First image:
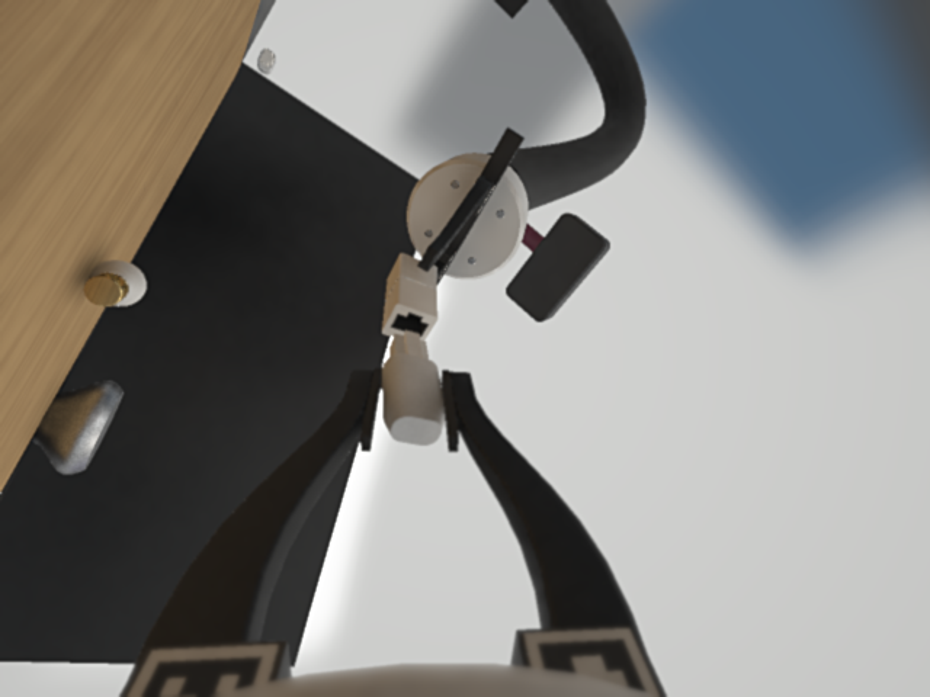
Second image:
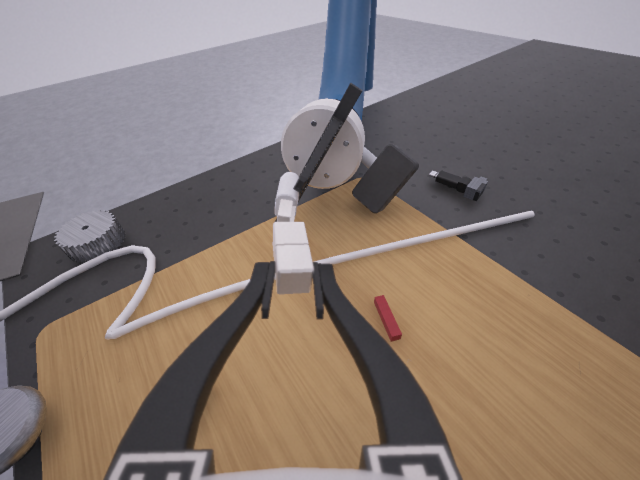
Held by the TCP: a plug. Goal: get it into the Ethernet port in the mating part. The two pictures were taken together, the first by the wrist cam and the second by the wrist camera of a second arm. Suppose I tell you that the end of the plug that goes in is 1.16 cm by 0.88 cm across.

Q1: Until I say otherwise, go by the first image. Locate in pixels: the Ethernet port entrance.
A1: (409, 325)
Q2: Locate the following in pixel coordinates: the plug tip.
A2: (407, 344)
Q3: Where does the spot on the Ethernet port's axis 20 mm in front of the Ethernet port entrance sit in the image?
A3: (408, 366)
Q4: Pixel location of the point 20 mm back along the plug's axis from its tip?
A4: (411, 379)
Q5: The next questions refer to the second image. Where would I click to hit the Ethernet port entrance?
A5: (288, 234)
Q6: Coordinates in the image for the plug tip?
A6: (282, 224)
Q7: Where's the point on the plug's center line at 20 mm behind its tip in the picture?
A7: (286, 202)
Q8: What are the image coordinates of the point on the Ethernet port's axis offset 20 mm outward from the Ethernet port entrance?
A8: (284, 211)
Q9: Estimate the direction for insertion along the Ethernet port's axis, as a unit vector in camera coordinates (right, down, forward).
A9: [0.17, 0.66, -0.73]
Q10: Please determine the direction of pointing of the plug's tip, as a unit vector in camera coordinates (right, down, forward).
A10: [-0.02, 0.66, -0.75]
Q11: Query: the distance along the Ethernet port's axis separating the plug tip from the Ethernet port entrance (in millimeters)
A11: 7.7 mm
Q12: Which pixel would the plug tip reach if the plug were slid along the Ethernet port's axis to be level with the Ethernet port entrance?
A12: (284, 234)
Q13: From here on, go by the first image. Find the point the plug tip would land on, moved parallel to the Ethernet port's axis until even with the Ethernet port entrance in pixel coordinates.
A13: (408, 329)
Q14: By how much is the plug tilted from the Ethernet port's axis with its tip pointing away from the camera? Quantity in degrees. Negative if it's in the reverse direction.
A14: +9.9
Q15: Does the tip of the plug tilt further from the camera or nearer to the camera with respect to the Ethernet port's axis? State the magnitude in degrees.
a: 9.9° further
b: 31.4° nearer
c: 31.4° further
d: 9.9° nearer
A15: a
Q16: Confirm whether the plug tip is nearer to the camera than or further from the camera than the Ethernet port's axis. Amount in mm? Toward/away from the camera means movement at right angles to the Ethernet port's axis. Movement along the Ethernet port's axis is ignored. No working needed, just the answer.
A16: Further, 2.0 mm
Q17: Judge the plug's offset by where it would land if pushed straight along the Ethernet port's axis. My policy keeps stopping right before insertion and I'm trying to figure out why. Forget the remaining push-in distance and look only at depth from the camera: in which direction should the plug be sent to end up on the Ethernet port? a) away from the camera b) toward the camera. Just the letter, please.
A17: b
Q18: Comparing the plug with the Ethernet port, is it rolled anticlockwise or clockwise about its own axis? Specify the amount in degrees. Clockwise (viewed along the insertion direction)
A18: Anticlockwise, 3.5°
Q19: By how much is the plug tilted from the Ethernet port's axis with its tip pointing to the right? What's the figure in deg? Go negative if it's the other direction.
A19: -4.7
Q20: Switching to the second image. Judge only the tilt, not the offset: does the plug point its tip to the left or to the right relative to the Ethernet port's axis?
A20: Left
